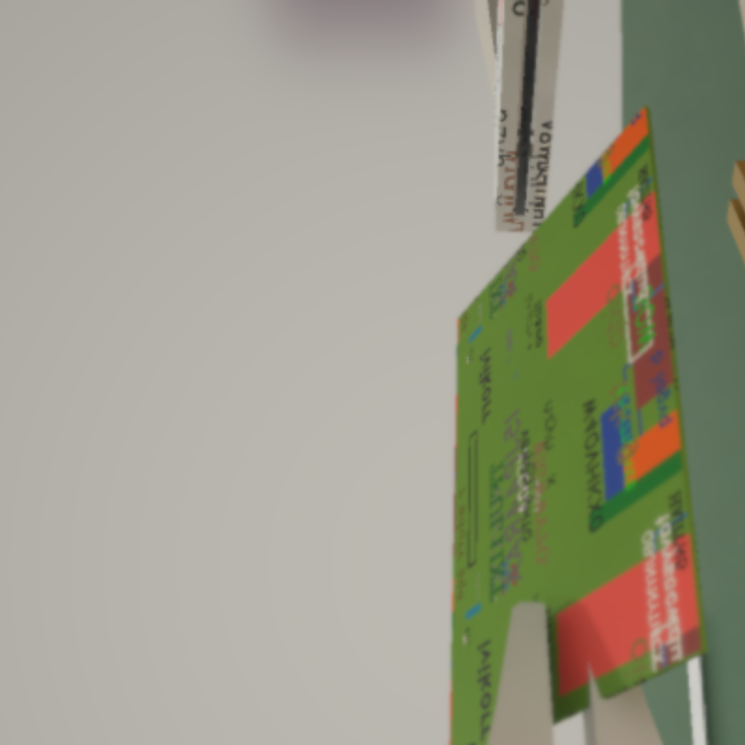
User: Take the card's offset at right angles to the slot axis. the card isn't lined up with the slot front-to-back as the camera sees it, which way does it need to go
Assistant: forward, toward the camera

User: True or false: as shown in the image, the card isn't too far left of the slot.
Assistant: True

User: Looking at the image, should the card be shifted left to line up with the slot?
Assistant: Yes

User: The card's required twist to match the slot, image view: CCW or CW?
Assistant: CCW

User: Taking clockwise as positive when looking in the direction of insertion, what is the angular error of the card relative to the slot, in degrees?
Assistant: 30°

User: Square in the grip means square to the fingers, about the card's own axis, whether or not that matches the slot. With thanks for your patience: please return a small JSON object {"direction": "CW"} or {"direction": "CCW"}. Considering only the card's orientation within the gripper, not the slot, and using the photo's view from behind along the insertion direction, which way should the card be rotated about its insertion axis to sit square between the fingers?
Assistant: {"direction": "CCW"}

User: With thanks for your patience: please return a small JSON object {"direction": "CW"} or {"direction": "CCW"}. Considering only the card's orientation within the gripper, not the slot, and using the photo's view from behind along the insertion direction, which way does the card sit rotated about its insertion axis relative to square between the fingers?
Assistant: {"direction": "CW"}

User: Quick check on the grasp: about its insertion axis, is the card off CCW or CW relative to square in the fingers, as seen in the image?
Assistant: CW
